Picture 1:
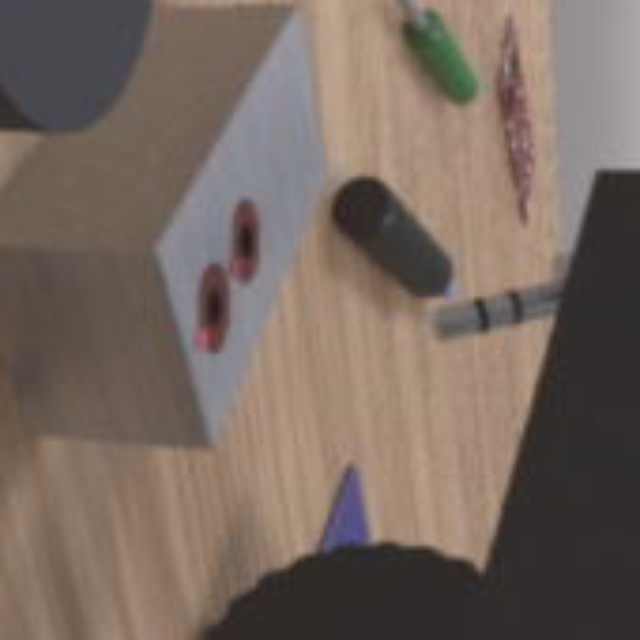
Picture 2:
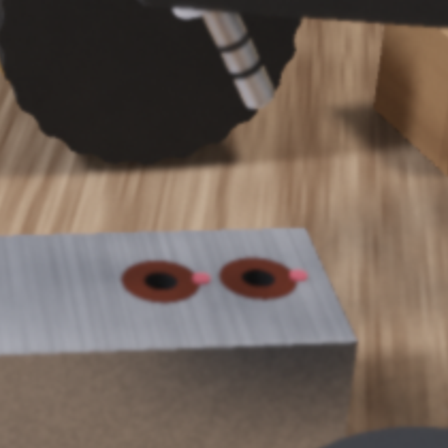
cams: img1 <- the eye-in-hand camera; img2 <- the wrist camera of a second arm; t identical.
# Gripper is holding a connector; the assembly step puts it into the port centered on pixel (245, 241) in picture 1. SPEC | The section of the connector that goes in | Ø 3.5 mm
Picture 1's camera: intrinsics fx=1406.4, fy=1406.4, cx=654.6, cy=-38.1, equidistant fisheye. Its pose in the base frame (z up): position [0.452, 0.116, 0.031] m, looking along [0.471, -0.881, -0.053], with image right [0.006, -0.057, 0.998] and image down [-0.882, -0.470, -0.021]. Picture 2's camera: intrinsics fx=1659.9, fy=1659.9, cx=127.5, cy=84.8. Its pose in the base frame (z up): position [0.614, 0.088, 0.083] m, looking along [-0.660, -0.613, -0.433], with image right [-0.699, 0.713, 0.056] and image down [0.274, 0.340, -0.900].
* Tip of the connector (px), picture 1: (432, 326)
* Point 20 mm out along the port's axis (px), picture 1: (432, 244)
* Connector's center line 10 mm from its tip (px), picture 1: (530, 303)
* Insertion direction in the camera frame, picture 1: [-1.00, 0.02, 0.05]
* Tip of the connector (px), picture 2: (262, 102)
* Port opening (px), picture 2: (160, 281)
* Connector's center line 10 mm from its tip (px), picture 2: (226, 27)
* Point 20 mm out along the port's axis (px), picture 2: (172, 125)
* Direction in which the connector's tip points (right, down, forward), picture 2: [0.42, 0.82, 0.38]
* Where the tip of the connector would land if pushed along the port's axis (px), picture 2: (245, 268)
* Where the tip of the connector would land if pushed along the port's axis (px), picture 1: (221, 319)
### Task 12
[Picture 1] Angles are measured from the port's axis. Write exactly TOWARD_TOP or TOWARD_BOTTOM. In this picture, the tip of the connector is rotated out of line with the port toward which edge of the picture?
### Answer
TOWARD_BOTTOM
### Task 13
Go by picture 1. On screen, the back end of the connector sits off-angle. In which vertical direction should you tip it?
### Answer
Down
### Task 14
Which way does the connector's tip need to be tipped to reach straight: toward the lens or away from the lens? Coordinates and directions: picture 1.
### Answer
Away from the lens, by 25°.
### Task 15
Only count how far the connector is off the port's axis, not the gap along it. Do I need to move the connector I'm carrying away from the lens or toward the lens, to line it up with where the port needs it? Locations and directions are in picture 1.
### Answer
I need to move it away from the lens.
